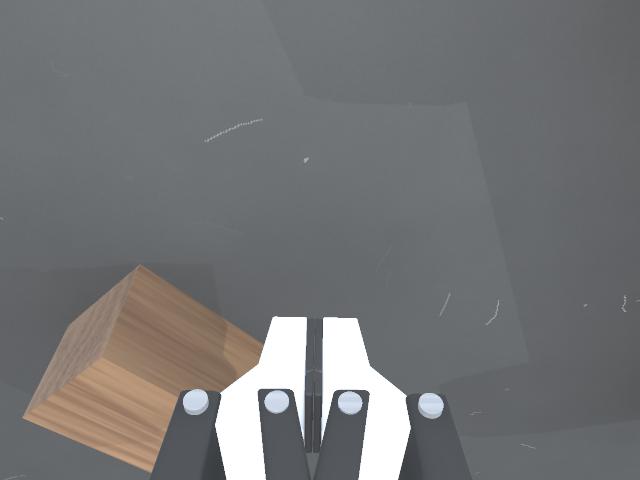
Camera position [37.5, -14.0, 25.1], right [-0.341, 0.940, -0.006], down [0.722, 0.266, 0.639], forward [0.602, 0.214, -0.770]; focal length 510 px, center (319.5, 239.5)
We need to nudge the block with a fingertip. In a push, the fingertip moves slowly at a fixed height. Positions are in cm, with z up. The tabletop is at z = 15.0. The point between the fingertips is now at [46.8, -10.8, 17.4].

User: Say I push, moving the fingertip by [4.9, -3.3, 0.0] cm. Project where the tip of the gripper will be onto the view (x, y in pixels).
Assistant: [146, 427]

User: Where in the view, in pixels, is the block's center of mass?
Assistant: [160, 380]

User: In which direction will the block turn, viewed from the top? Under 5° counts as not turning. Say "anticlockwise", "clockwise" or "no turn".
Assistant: clockwise

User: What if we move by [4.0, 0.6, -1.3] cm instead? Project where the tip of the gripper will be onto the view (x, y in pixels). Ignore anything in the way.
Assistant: [289, 395]

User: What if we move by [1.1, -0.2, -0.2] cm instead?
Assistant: [292, 366]

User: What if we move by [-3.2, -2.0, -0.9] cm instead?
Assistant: [276, 200]
